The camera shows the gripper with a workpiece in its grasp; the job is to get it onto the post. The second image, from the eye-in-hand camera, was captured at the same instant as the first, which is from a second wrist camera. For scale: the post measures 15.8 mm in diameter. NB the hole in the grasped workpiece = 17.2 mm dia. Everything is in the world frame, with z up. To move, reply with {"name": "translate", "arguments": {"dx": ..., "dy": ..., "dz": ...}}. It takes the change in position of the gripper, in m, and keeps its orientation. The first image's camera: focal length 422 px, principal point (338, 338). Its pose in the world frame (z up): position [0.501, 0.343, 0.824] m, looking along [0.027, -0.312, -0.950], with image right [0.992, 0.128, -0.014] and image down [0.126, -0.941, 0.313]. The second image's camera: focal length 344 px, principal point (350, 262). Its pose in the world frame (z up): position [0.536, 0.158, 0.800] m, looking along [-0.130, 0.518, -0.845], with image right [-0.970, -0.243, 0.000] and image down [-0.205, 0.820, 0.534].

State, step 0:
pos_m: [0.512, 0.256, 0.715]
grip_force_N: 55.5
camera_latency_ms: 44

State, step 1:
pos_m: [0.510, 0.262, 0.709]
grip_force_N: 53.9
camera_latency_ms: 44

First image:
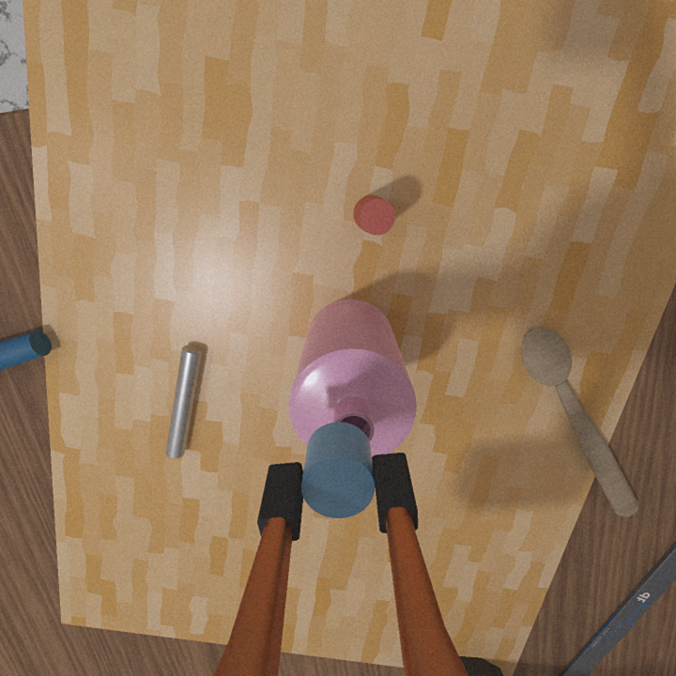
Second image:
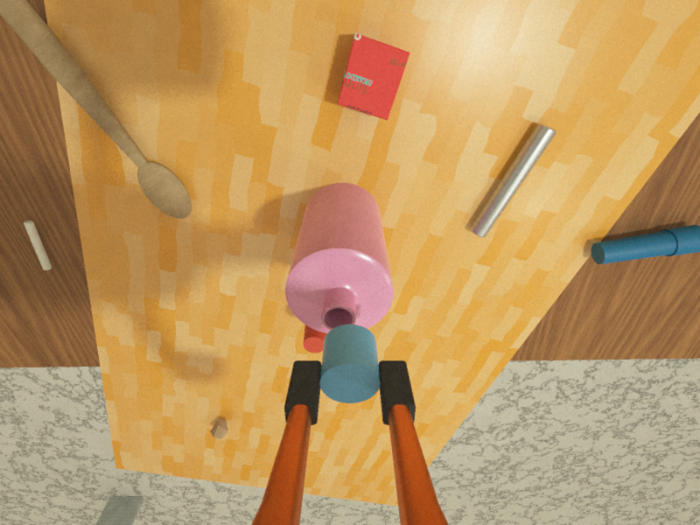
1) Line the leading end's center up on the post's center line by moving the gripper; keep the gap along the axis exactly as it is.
{"name": "translate", "arguments": {"dx": 0.005, "dy": 0.000, "dz": 0.000}}
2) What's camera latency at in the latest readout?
44 ms
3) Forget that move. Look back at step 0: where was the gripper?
[0.512, 0.256, 0.715]
